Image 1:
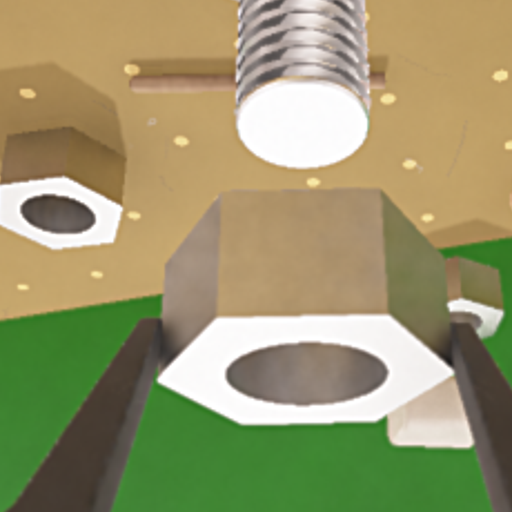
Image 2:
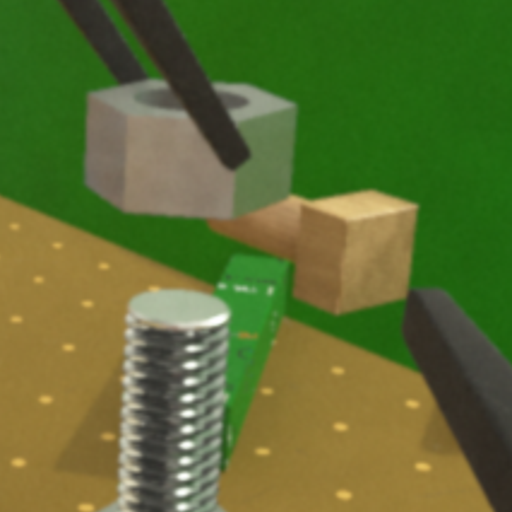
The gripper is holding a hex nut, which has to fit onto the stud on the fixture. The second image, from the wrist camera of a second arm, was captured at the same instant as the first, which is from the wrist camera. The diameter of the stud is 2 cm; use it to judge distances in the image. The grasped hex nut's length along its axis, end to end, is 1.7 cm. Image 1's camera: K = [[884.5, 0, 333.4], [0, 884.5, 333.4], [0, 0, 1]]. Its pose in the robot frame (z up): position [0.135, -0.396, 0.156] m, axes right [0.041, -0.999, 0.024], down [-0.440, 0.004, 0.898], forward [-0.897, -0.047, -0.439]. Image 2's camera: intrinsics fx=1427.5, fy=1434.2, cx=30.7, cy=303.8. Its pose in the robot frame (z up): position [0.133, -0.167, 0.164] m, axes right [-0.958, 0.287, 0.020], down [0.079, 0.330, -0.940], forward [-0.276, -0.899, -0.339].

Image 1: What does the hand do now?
It's lined up and straight, so push it straight on.
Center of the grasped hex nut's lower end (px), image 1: (305, 258)
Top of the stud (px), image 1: (303, 128)
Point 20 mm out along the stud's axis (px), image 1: (304, 247)
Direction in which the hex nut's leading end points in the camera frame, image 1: [-0.03, -0.90, 0.44]
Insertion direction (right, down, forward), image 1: [-0.02, -0.90, 0.44]
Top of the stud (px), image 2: (178, 305)
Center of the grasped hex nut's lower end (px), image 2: (185, 192)
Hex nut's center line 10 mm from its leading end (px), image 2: (188, 138)
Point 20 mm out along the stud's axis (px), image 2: (184, 201)
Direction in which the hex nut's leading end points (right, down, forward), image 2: [-0.02, 0.94, 0.34]
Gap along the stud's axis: 21.7 mm
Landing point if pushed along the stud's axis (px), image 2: (179, 305)
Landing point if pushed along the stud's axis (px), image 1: (303, 128)
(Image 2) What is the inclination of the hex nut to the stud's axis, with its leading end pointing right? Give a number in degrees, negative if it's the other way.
0
